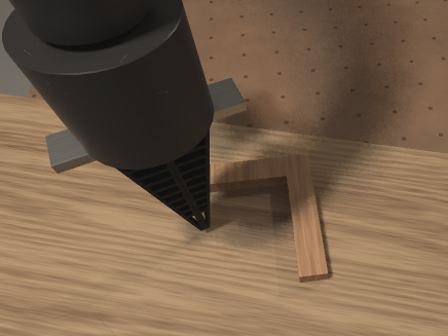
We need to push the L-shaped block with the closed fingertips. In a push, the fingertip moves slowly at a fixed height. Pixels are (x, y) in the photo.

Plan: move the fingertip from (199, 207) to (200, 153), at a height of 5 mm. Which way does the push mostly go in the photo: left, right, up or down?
up

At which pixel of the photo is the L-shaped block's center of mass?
(272, 196)

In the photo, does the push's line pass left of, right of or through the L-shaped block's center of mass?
Left of it

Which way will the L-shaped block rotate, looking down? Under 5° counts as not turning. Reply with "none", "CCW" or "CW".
CW
